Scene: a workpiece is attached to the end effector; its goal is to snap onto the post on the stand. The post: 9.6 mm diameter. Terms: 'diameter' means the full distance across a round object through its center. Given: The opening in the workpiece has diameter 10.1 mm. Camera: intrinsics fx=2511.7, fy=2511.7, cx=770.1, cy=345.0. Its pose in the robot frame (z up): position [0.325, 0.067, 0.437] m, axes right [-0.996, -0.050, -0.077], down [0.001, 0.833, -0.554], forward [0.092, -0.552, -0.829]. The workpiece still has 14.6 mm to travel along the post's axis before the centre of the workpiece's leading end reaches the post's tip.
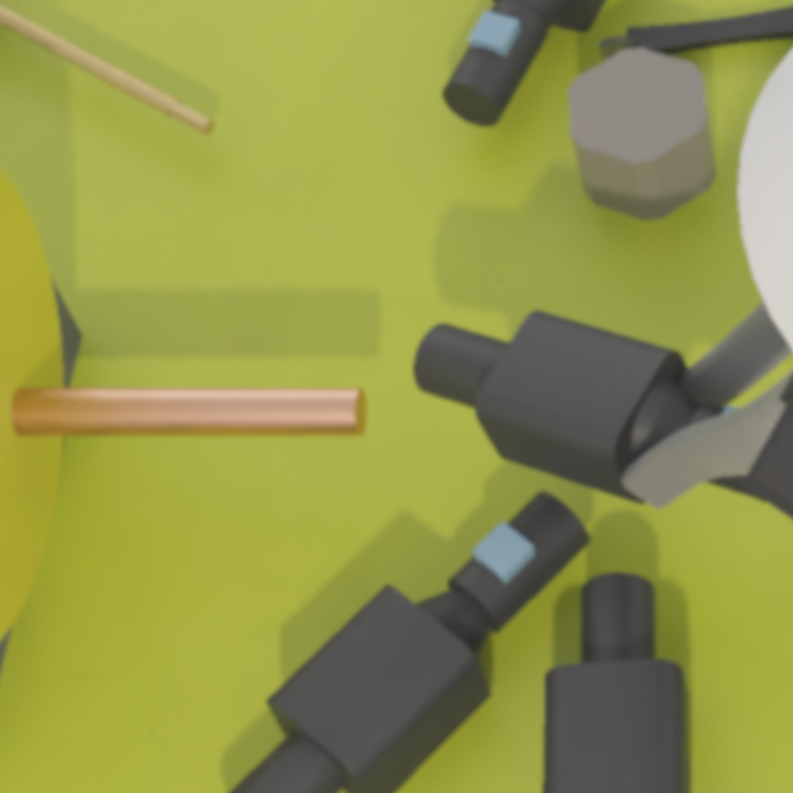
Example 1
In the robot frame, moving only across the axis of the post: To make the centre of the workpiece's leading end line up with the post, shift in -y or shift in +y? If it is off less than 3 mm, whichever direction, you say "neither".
+y
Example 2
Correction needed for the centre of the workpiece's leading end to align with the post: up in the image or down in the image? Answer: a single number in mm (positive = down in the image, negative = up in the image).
10.6
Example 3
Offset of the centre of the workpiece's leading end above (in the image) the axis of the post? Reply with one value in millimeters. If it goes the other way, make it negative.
10.6
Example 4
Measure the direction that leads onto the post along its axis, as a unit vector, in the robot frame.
[1.00, 0.00, 0.00]
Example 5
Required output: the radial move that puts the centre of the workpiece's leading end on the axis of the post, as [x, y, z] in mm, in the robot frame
[0.0, 9.3, -5.2]
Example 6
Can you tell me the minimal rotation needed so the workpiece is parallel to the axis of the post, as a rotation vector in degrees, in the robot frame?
[0, -10, 24]
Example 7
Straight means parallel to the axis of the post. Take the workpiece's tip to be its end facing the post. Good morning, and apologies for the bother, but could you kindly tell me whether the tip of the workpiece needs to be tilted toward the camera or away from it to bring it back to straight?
Toward
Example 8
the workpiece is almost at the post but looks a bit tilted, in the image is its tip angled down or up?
its tip is angled up.
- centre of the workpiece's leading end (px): [434, 357]
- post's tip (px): [360, 412]
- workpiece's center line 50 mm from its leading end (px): [648, 424]
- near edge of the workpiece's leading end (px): [414, 353]
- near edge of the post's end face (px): [354, 412]
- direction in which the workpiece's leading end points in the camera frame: [-0.86, -0.25, 0.45]
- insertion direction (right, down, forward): [-1.00, 0.00, 0.09]
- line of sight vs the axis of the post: 75°
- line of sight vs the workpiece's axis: 56°
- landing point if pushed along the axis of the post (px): [361, 357]
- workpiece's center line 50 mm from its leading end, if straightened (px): [688, 357]
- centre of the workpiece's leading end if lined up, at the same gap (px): [433, 412]
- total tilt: 26°
